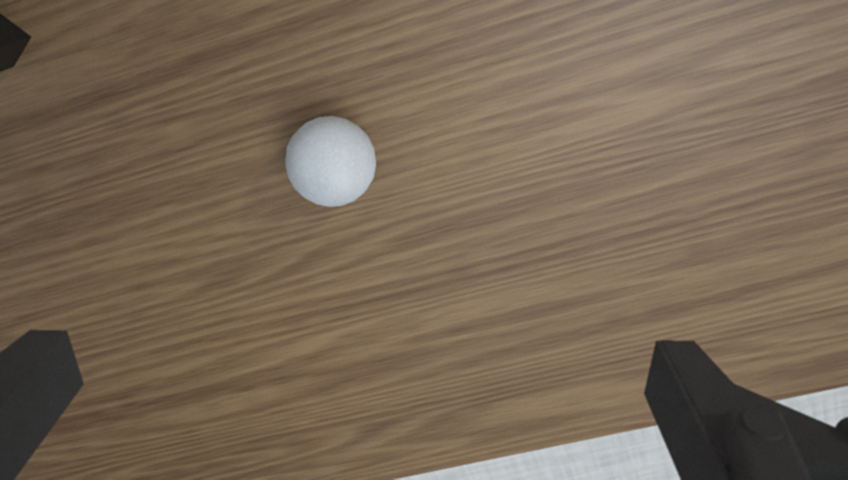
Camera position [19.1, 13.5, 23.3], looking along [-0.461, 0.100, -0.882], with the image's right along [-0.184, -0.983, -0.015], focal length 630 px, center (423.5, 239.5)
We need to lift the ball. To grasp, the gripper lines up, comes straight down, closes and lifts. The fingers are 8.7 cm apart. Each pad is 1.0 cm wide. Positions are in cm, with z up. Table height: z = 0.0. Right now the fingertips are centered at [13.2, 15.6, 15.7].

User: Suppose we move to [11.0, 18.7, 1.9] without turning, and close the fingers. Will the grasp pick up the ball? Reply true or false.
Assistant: true

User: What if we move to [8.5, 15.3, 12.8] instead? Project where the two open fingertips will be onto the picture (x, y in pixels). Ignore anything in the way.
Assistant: [247, 435] and [630, 442]

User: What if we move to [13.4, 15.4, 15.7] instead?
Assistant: [85, 348] and [663, 358]

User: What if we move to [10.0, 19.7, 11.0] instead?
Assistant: [75, 362] and [426, 368]

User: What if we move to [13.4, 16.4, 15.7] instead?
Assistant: [23, 356] and [595, 366]

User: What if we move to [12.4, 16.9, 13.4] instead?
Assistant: [95, 324] and [548, 331]
